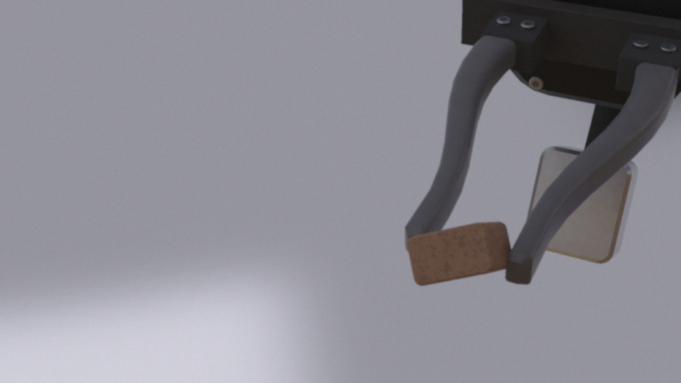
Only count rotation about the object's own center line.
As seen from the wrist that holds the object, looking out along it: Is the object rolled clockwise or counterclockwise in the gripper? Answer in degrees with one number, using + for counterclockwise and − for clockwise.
-25

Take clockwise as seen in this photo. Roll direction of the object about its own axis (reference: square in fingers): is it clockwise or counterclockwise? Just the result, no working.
Counterclockwise

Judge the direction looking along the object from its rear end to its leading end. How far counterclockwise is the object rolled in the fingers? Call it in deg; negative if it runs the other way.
-25
